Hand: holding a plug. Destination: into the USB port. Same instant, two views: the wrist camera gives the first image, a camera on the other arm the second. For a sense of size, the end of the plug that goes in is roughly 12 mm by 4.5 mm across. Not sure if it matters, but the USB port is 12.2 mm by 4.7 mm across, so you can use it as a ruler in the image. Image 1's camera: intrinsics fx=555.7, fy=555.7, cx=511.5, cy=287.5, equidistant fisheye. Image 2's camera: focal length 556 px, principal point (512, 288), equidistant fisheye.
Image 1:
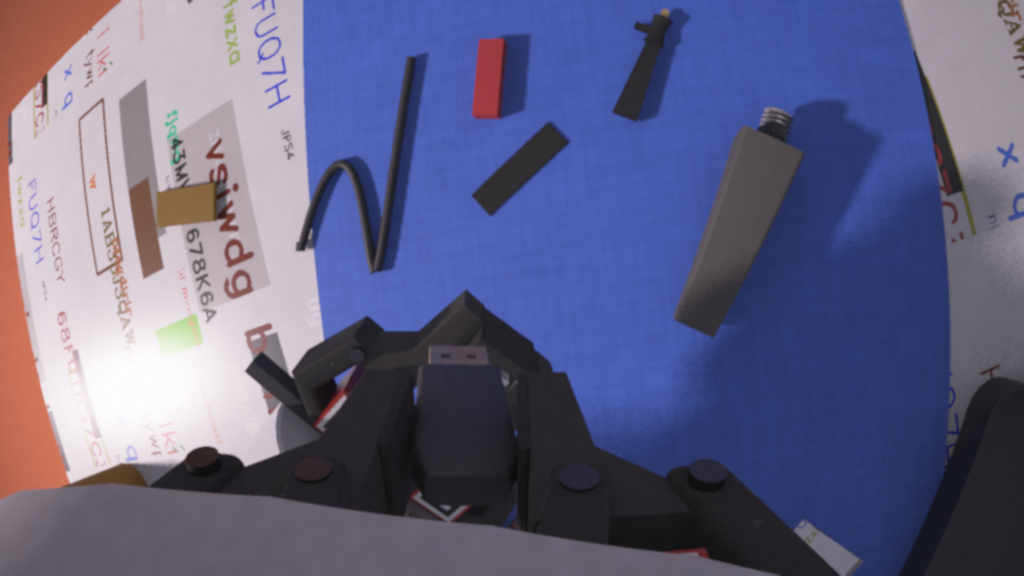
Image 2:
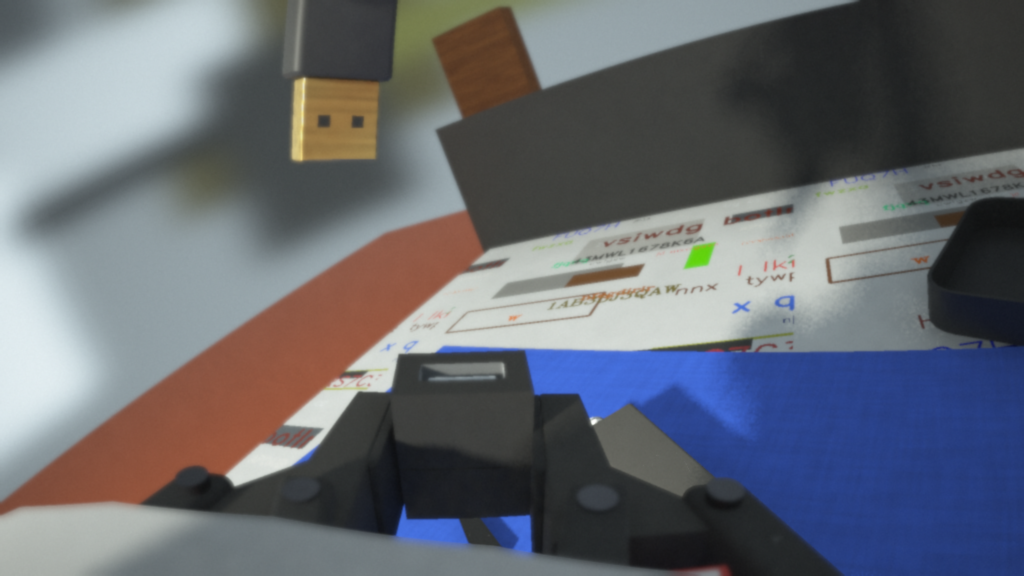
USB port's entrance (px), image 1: (495, 374)
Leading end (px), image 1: (457, 355)
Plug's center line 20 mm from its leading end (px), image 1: (460, 399)
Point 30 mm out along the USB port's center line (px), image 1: (492, 435)
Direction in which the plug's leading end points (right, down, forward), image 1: [-0.12, -0.29, 0.95]
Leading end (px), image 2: (334, 160)
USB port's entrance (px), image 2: (461, 371)
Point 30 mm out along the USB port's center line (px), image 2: (455, 161)
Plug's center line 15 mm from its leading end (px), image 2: (338, 59)
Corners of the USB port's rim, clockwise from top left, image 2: (420, 364), (502, 362), (505, 378), (418, 380)
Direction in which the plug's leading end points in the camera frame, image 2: [-0.06, 0.96, 0.26]
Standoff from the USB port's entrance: 29.2 mm
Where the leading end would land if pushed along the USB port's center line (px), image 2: (350, 338)
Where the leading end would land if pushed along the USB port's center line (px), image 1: (467, 306)

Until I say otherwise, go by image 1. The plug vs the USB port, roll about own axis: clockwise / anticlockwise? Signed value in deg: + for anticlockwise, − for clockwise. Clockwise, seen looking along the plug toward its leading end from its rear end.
35

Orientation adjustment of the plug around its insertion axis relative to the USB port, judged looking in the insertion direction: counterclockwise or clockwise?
clockwise

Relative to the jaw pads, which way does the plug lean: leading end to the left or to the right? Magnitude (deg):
7 deg left

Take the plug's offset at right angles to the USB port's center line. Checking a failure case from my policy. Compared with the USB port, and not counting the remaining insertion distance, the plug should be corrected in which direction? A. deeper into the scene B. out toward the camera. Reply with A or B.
A

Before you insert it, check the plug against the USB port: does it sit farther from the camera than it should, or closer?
Closer

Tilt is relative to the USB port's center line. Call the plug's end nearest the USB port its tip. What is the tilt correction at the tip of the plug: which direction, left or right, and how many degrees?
Right, 6°

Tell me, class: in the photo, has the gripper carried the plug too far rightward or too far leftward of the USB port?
It has carried it too far leftward.

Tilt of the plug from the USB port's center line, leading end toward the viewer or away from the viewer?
Away

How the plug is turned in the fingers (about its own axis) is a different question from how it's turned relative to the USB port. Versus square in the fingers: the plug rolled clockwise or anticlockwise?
Clockwise

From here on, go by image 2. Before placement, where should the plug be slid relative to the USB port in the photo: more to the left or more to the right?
It should be slid more to the right.

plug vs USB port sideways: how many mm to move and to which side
16.6 mm, right
